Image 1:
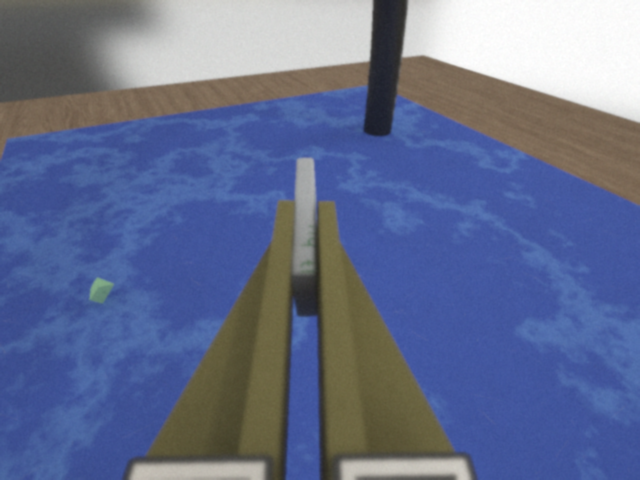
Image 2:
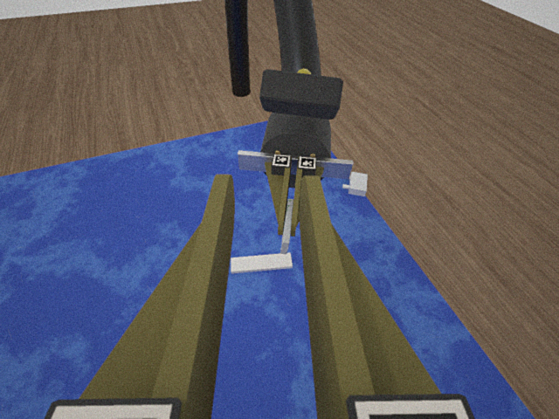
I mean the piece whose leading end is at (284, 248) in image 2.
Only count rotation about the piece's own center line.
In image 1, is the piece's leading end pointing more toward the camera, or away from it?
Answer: away
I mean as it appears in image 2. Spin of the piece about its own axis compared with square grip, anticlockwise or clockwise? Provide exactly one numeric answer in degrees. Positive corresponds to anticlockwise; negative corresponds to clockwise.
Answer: -5
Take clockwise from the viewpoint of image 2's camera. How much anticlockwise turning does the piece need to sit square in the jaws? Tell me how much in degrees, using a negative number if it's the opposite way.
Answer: +5
